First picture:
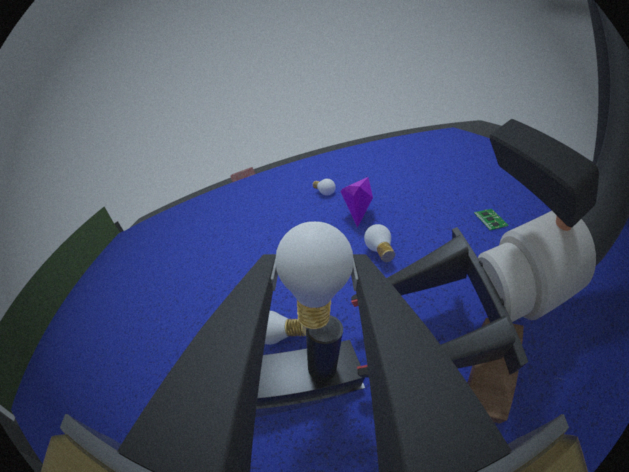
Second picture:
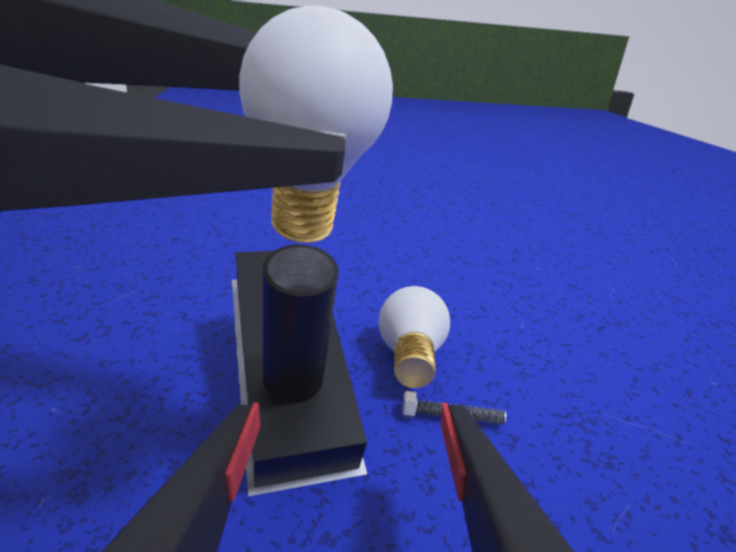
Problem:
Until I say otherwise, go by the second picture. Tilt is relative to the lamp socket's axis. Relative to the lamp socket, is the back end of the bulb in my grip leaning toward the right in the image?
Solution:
Yes
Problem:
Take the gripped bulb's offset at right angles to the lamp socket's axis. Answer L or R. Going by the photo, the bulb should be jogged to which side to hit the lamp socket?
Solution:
R
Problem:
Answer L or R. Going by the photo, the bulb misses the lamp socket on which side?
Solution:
L
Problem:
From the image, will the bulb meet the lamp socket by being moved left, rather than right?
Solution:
No
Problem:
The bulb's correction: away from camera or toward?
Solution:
Toward the camera.
